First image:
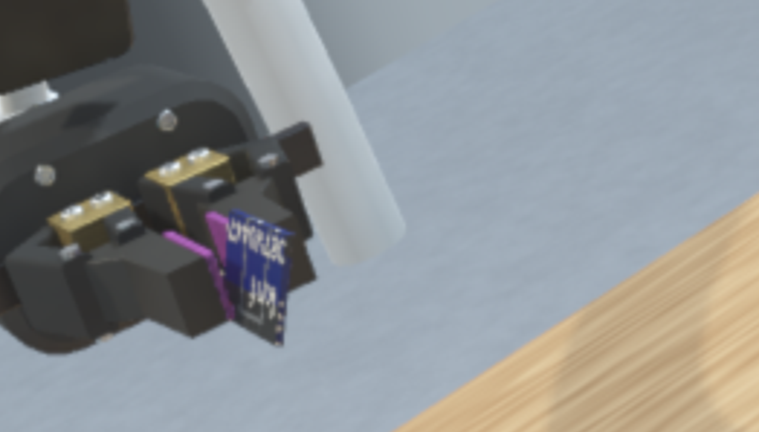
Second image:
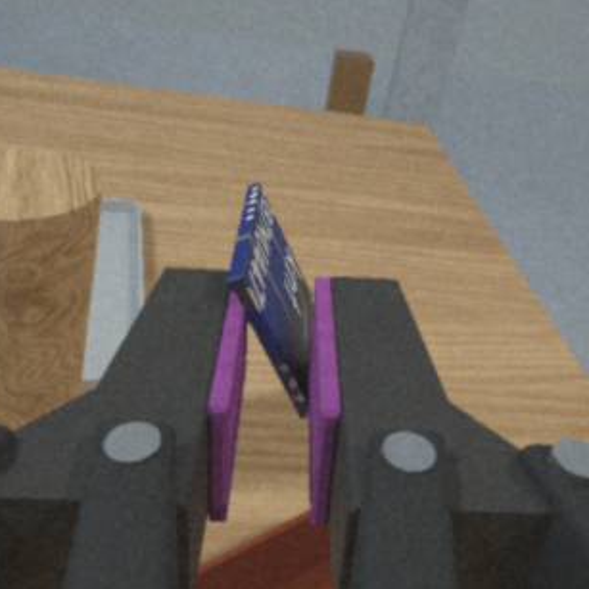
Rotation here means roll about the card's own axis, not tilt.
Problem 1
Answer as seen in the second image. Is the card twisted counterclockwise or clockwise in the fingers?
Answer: counterclockwise
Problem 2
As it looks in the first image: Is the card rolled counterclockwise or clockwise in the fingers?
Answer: clockwise
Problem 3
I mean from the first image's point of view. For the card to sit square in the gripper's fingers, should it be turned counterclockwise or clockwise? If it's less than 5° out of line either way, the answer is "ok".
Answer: counterclockwise
